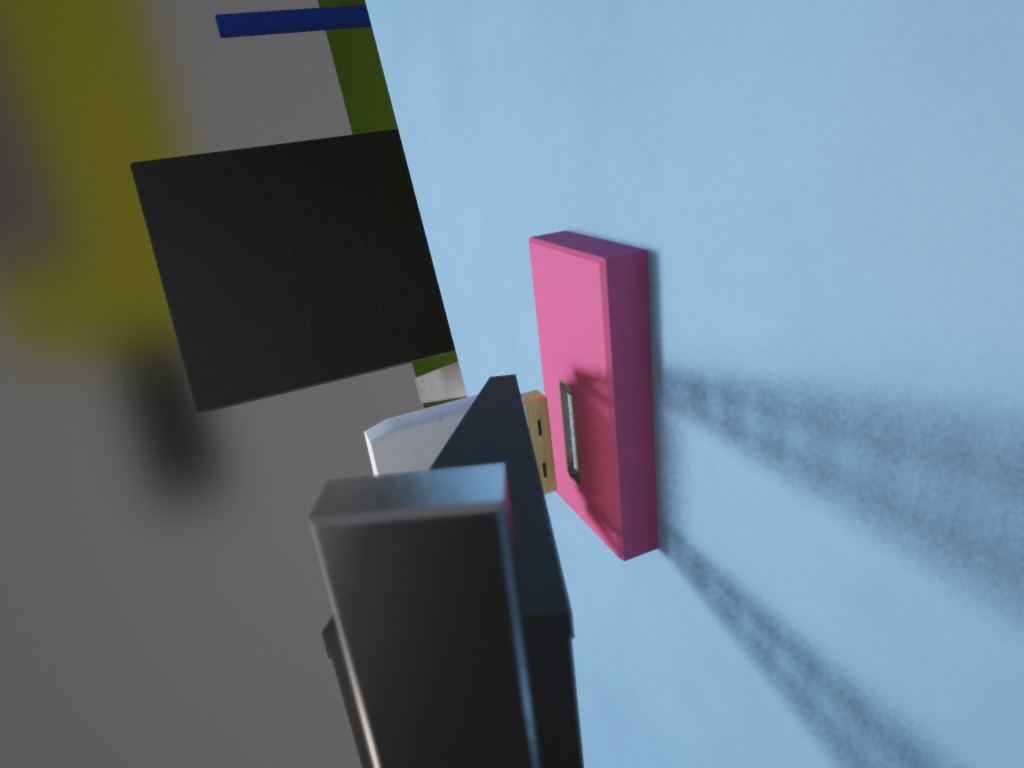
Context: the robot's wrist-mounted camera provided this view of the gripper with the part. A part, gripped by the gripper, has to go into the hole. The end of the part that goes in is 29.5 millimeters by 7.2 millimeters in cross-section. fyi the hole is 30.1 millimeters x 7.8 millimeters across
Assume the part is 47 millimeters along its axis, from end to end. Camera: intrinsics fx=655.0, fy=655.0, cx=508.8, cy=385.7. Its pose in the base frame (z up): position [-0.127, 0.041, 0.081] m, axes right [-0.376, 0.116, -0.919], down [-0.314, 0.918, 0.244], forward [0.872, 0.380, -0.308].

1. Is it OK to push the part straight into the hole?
Yes. It's lined up and straight, so push it straight in.

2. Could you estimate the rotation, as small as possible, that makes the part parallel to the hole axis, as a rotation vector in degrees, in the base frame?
[0, 0, 0]

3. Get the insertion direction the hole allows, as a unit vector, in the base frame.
[0.00, 0.00, -1.00]

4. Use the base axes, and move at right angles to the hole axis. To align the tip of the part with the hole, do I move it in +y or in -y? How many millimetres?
0.0 mm

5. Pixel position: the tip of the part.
(547, 440)

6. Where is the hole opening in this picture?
(570, 433)

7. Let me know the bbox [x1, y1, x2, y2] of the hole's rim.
[559, 380, 580, 486]

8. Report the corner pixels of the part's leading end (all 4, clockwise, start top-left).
(535, 387), (547, 396), (557, 492), (546, 480)

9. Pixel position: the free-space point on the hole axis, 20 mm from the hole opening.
(504, 453)

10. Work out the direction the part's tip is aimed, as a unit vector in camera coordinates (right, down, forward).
[0.92, -0.25, 0.31]

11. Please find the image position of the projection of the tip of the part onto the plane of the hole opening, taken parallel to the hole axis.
(570, 433)

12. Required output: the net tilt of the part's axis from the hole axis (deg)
0.4
